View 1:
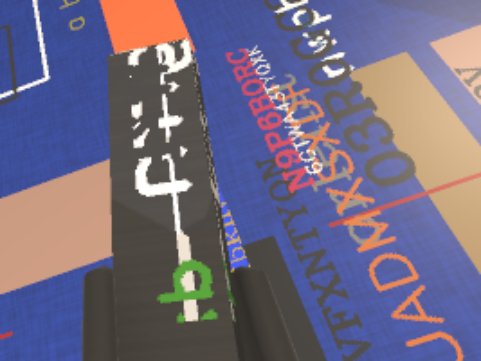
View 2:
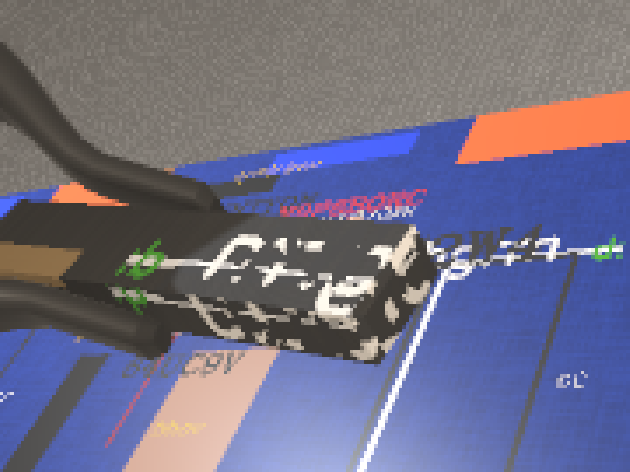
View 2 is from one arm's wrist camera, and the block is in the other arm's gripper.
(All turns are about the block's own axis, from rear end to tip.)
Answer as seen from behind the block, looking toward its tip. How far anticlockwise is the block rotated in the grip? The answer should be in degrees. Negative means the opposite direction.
+19
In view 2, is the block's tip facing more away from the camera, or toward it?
toward
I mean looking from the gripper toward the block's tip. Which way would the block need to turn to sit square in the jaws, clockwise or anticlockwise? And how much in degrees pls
clockwise, 19 degrees
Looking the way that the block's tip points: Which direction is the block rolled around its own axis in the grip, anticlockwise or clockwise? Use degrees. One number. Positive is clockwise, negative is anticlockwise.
-19
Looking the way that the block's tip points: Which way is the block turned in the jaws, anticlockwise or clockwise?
anticlockwise
